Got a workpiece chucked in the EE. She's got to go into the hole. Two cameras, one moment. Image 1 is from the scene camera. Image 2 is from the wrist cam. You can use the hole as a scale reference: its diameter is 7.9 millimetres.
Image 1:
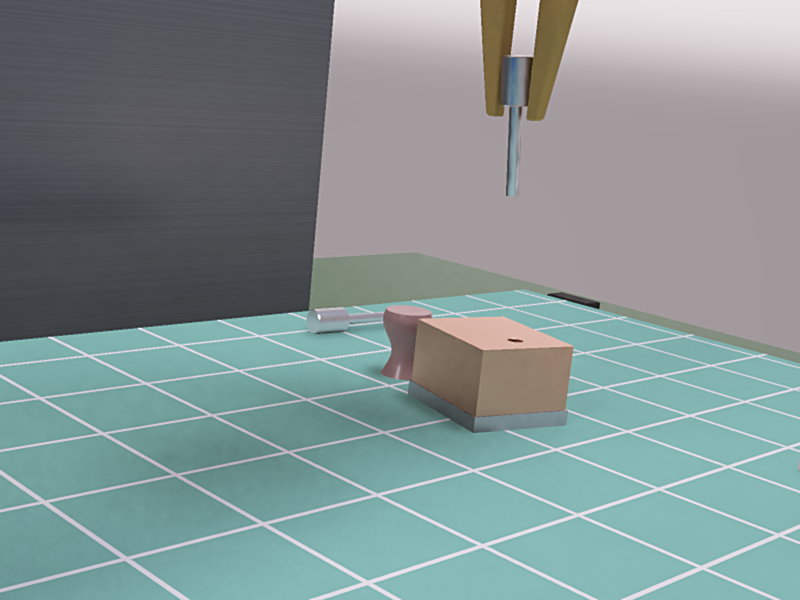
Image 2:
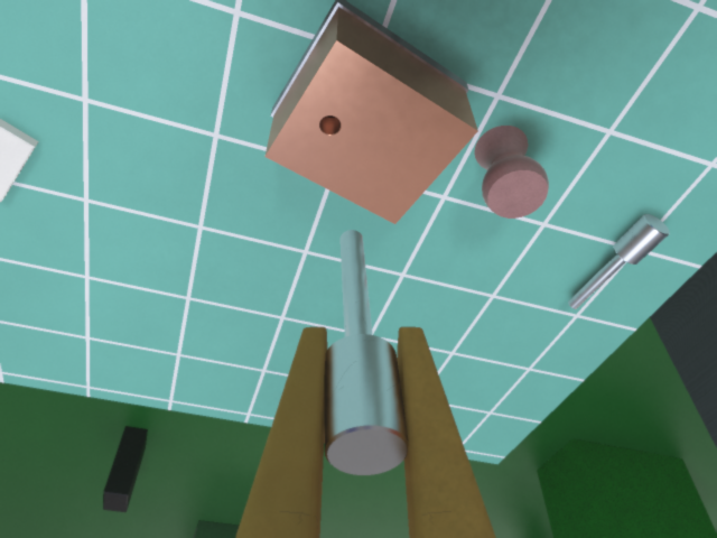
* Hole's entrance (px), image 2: (330, 125)
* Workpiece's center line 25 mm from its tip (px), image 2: (355, 300)
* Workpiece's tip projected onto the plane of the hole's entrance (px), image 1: (495, 338)
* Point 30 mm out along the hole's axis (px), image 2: (327, 170)
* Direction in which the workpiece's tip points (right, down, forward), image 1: [-0.02, 0.97, 0.25]
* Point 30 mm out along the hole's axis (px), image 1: (522, 281)
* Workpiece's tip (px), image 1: (512, 195)
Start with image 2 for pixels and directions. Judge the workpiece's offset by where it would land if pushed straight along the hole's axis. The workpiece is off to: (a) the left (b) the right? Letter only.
b
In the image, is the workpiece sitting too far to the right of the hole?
Yes
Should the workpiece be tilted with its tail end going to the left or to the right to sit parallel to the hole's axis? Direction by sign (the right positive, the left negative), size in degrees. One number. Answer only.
-2.5
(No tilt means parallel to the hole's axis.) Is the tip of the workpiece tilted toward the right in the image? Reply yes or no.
no
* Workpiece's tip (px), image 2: (351, 239)
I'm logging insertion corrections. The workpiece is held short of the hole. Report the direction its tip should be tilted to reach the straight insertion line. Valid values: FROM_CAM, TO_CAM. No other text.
TO_CAM
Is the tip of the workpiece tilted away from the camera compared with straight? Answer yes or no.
yes
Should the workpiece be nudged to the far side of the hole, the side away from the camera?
Yes
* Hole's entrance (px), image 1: (515, 340)
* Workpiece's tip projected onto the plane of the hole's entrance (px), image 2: (352, 112)
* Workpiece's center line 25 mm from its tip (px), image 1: (514, 144)
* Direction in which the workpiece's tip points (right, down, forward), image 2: [-0.05, -0.62, 0.78]
